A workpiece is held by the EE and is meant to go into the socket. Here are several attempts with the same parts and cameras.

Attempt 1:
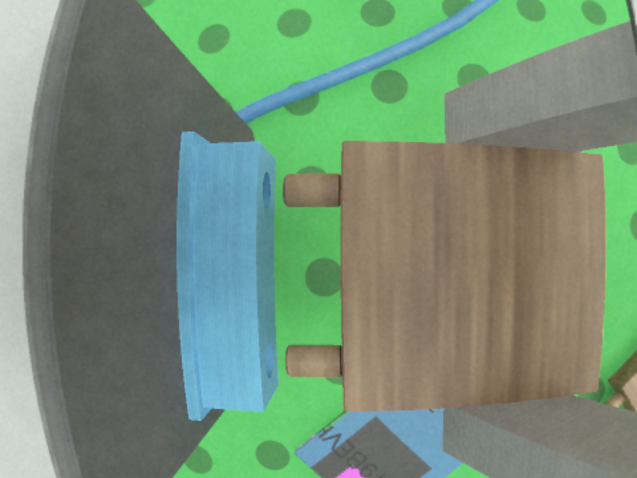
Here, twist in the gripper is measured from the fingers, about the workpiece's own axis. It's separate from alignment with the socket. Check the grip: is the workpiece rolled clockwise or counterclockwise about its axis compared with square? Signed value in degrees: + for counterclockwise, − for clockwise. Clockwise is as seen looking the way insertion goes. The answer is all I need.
0

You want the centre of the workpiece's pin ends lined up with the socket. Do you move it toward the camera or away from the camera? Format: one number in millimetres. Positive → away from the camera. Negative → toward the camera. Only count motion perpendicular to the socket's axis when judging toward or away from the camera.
0.0

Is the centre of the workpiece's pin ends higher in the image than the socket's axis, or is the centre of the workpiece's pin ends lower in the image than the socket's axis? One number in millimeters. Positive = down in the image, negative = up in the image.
0.0

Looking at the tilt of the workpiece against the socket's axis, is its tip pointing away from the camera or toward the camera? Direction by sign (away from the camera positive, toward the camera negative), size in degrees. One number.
0

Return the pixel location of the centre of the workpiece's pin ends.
[284, 276]

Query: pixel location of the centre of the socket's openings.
[266, 276]

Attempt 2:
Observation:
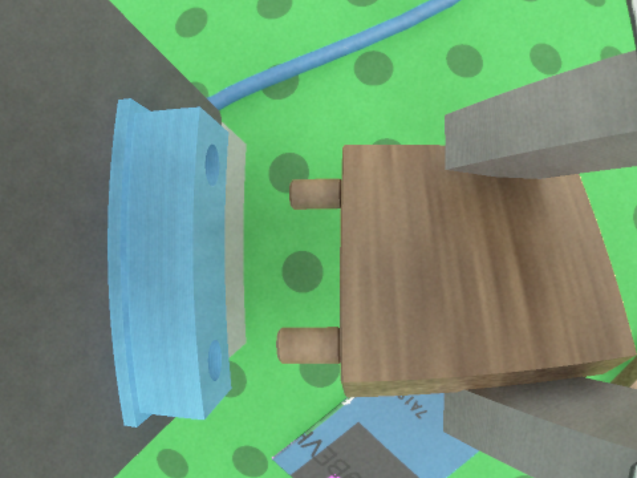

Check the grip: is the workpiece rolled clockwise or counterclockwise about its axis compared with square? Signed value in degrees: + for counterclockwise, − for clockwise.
-31

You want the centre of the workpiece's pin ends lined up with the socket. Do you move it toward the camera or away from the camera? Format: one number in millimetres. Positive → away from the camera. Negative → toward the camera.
-12.6

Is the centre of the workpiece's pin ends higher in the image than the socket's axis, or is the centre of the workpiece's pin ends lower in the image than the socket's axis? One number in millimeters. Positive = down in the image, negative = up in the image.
-0.3

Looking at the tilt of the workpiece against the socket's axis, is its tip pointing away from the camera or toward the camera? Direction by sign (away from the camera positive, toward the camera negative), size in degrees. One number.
0

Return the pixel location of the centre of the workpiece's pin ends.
[284, 262]

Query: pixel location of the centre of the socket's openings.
[210, 263]

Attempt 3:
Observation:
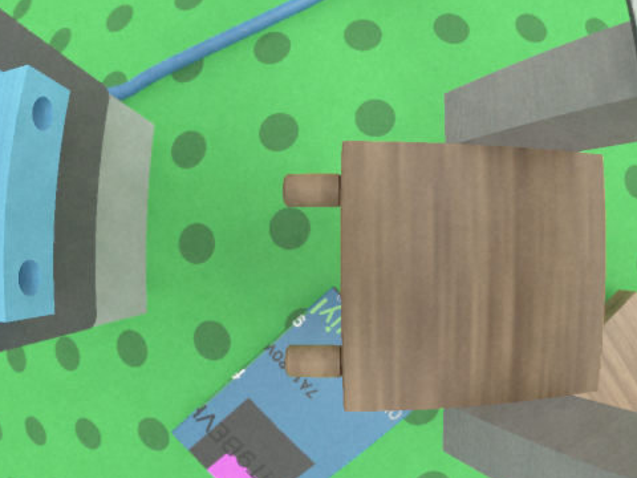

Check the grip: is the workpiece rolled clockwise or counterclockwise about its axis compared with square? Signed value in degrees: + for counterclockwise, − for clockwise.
0

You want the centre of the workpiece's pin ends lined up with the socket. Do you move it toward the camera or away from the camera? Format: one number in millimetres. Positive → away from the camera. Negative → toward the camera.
-13.0

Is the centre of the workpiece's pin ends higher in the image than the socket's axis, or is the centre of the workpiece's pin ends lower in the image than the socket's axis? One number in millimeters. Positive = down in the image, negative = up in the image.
17.0

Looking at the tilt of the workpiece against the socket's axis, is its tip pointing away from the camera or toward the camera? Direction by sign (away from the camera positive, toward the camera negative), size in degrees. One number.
0

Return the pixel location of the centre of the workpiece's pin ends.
[284, 276]

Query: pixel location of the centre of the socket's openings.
[32, 193]

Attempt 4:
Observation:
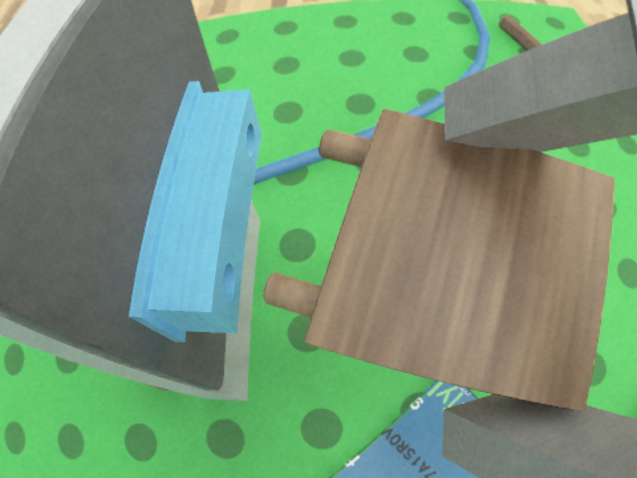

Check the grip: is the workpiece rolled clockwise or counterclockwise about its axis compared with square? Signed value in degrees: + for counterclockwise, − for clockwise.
-18

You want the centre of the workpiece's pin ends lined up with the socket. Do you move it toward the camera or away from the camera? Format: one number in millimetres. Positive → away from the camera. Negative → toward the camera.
-2.5

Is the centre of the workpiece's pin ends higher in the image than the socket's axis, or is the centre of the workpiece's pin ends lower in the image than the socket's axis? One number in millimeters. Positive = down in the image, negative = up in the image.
1.4

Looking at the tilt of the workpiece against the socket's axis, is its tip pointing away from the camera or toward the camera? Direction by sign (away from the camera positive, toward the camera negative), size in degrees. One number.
9

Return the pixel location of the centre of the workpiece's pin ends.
[296, 210]

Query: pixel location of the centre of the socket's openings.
[239, 204]

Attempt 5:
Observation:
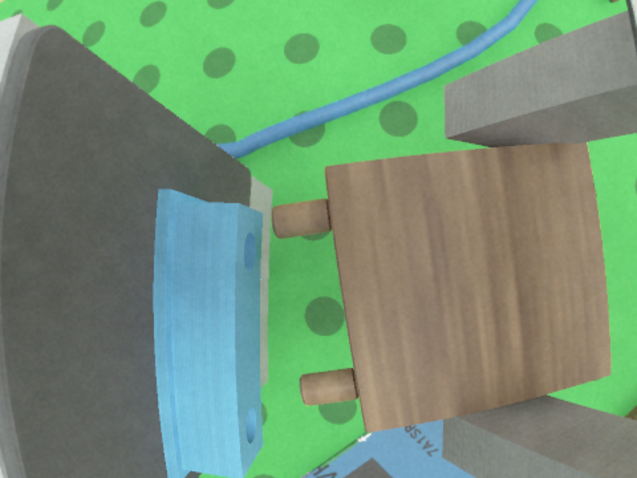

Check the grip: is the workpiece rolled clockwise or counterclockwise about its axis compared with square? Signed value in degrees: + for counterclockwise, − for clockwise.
0

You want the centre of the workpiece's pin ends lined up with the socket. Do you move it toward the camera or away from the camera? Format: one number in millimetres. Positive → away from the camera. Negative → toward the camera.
-3.8

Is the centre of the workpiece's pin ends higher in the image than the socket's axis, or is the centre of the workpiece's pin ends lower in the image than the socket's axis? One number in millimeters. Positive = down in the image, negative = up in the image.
-6.9

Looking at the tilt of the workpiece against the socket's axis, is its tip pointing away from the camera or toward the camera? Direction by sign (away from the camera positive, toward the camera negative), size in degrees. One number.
-1

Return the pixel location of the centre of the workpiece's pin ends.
[286, 308]

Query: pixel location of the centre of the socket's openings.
[248, 342]
